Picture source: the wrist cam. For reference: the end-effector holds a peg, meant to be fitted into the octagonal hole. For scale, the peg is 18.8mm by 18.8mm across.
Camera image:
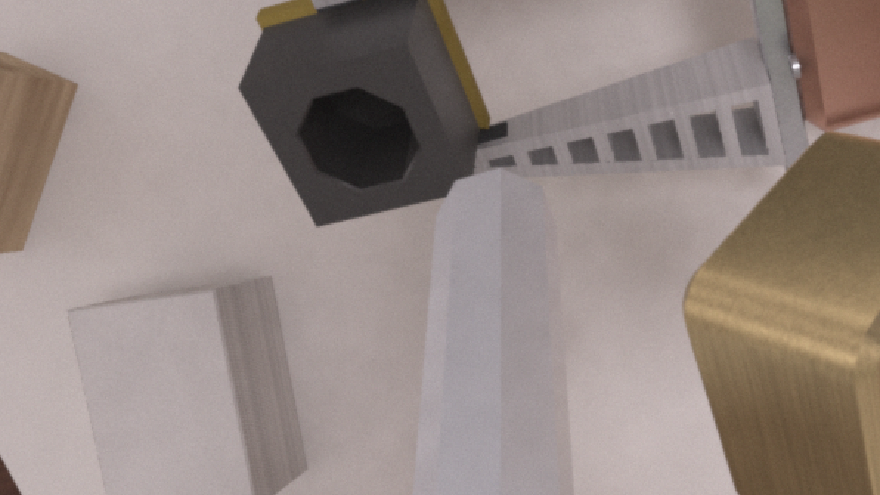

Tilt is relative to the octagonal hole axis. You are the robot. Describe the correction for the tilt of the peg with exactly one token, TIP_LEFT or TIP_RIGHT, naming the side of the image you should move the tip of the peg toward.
TIP_RIGHT
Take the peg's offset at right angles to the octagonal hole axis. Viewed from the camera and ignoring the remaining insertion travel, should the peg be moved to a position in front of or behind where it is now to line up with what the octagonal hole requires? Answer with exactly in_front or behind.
behind
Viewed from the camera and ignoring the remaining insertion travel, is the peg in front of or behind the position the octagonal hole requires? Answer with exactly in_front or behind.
in_front
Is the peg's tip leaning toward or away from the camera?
It's leaning away from the camera.
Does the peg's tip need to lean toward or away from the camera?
It needs to lean toward the camera.
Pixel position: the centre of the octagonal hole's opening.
(358, 141)
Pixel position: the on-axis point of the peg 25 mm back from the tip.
(495, 309)
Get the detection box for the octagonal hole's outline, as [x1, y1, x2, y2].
[300, 90, 416, 188]
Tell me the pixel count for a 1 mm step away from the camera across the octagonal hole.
4.3
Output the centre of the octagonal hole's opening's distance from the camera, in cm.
22.9 cm
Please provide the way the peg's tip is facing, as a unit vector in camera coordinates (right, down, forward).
[-0.07, -0.64, 0.77]
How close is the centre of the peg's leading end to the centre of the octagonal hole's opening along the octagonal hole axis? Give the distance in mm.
33 mm
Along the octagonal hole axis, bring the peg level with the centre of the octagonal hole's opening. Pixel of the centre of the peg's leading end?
(508, 114)
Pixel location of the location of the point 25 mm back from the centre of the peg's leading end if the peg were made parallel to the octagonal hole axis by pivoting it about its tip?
(485, 320)
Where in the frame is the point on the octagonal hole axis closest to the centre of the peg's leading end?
(329, 248)
